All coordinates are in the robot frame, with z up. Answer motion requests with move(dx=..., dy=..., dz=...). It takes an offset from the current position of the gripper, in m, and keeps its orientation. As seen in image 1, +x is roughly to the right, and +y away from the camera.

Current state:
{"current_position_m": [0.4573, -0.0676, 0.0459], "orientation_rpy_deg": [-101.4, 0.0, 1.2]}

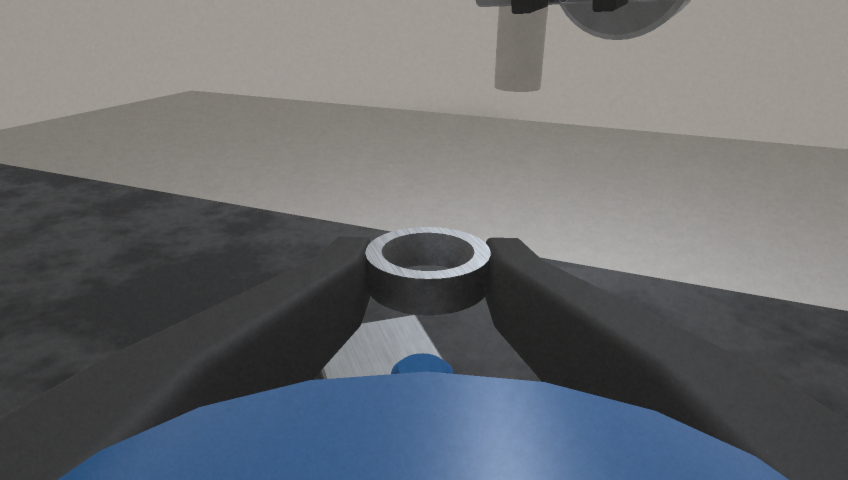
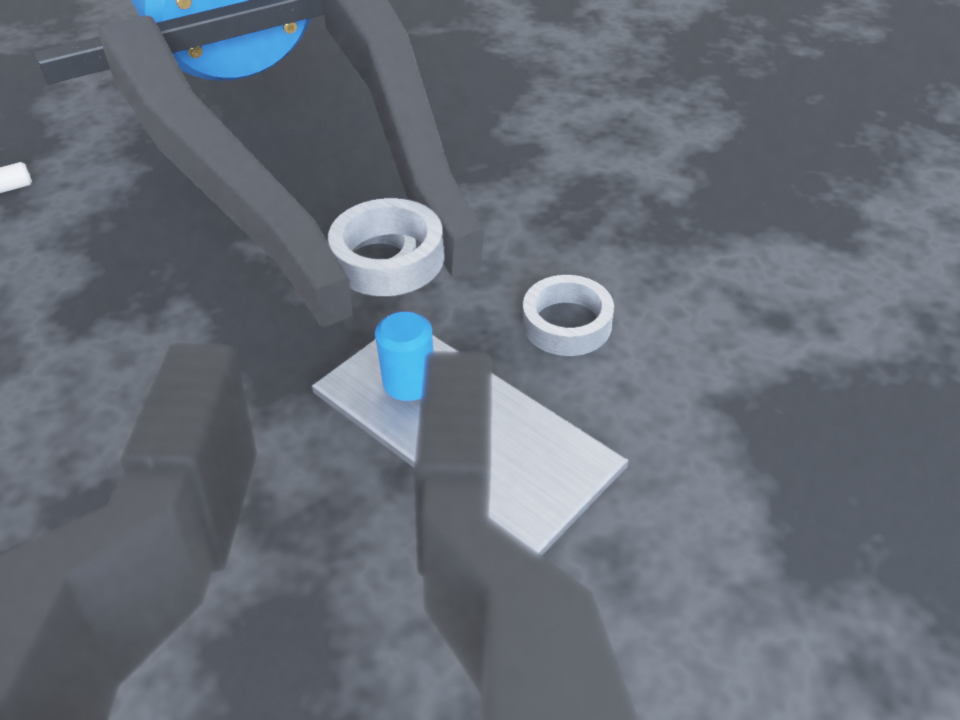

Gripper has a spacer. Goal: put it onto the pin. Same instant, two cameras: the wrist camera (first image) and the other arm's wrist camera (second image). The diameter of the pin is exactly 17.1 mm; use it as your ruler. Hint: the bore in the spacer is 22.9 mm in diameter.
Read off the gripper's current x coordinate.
0.4573 m

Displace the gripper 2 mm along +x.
move(dx=0.0020, dy=0.0000, dz=0.0000)
